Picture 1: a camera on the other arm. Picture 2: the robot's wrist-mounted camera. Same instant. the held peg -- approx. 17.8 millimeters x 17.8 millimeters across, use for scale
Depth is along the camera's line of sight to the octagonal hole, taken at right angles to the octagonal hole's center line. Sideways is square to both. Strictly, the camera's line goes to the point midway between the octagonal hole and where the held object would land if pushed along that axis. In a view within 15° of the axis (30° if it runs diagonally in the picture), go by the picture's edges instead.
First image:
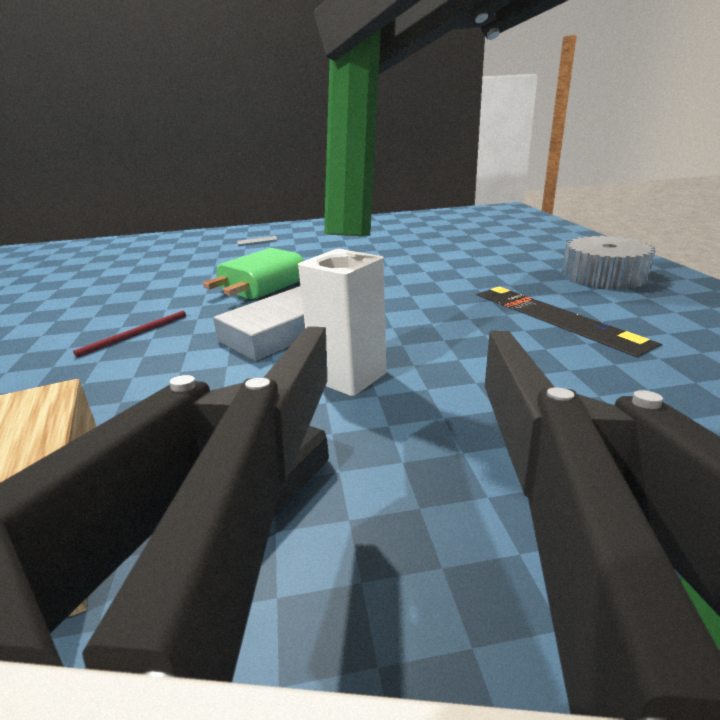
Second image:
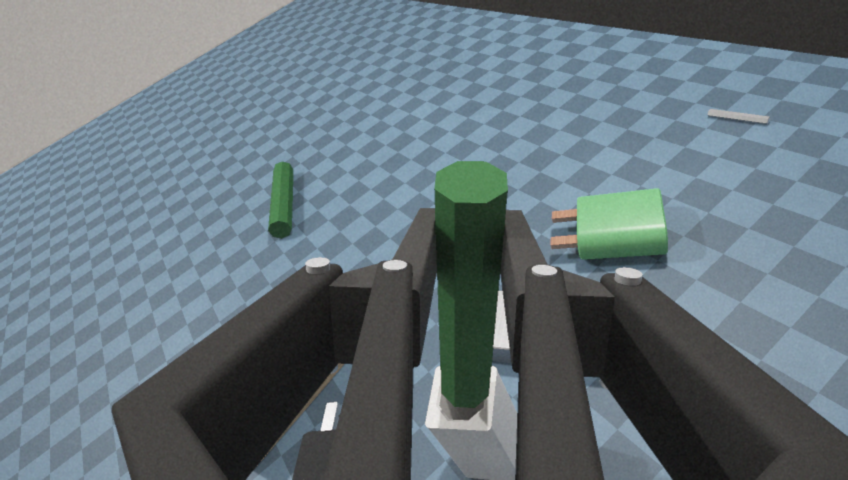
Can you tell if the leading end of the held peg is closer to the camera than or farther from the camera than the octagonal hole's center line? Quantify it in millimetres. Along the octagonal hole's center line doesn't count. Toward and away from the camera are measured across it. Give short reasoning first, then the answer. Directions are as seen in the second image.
The second image: tip at [465, 385], octagonal hole at [461, 396]
The first image: tip at [347, 234], octagonal hole at [341, 260]
Let g be the gap along the axis, d the offset away from the second image's camera, and s the offset to the right in the second image
s ≈ 3.3 mm
In the second image it looks 2.5 mm out along the axis: 0.52 g + 0.86 d - 0.01 s = 2.5
In the first image it looks 10.1 mm out along the axis: 0.96 g + 0.02 d + 0.28 s = 10.1
Solving: g = 9.6 mm, d = -2.9 mm
Final answer: closer, 2.9 mm
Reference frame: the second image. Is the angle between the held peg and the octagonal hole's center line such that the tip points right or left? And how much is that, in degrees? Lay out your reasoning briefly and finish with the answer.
Tip at [465, 385]
50 mm back along its center line: [467, 297]
If it were straight, that would be at [420, 308]
The difference has a component of 46.1 px right
At about 3.24 px/mm, that's 46.1 / 3.24 = 14.2 mm
Its back end leans asin(14.2 / 50) = 16° that way, so its tip points left
Final answer: left, 16 deg
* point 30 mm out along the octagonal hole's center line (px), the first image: [335, 184]
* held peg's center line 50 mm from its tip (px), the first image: [352, 102]
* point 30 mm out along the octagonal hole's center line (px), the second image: [437, 357]
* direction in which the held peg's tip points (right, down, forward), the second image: [0.04, 0.74, 0.67]
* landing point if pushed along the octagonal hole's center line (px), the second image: [472, 397]
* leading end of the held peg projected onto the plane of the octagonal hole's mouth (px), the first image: [348, 258]
